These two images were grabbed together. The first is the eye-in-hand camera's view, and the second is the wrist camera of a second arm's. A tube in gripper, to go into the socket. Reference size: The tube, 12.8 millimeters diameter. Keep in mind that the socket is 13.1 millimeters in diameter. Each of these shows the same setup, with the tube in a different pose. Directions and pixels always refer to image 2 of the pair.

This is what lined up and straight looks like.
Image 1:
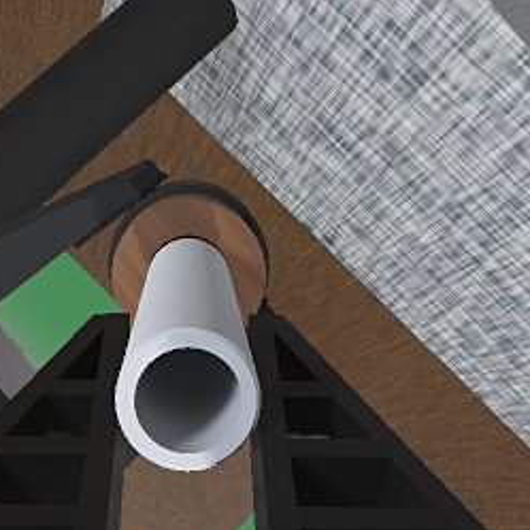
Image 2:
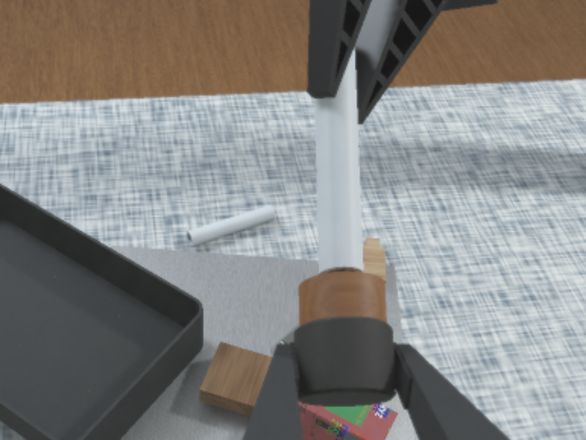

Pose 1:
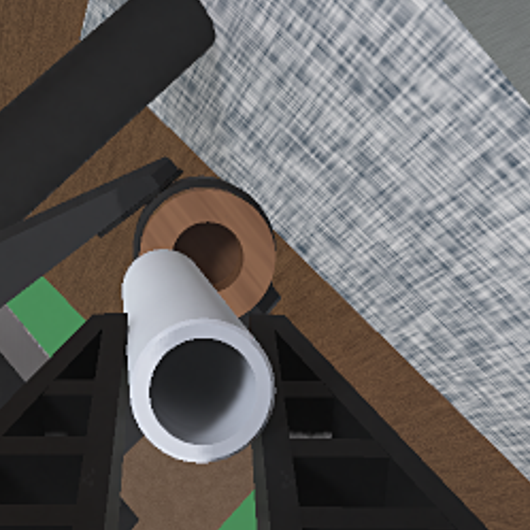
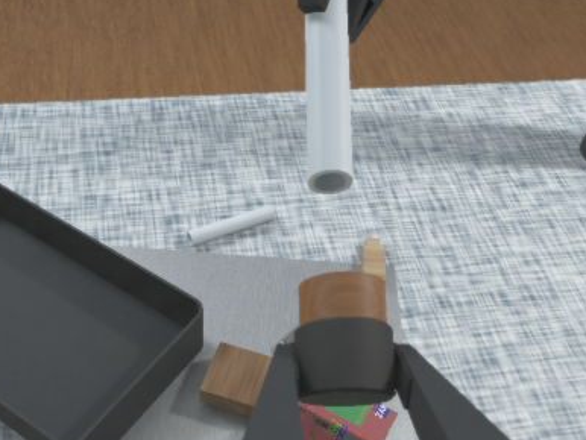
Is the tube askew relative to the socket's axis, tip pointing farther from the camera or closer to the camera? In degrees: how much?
closer, 2°
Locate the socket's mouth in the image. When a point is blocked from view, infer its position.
(341, 286)

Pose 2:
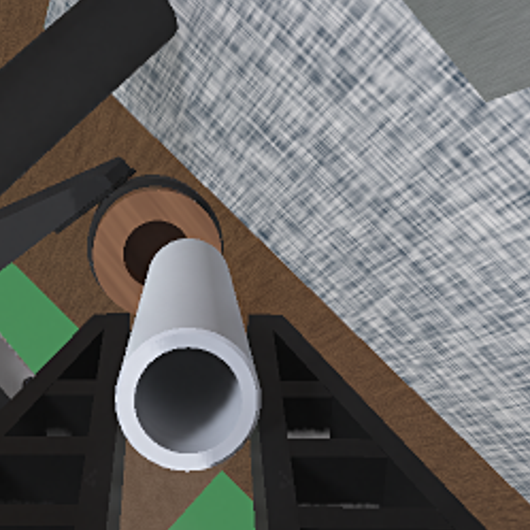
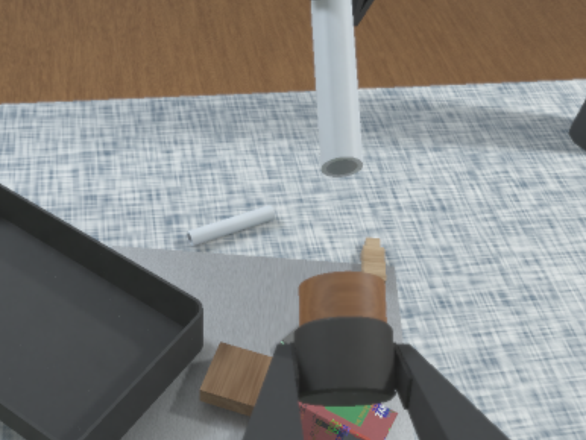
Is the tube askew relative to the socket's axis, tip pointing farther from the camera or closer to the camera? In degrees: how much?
farther, 3°
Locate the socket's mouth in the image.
(341, 286)

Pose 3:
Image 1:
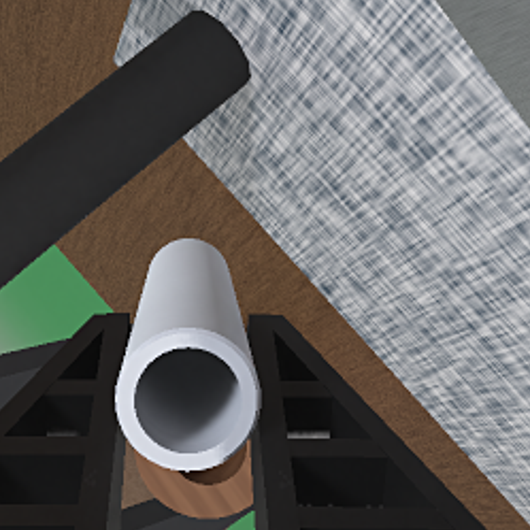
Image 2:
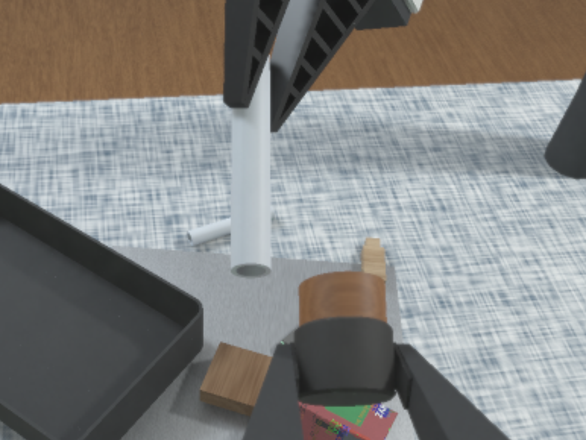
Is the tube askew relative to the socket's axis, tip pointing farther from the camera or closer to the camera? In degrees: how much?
0°
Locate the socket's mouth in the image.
(341, 286)
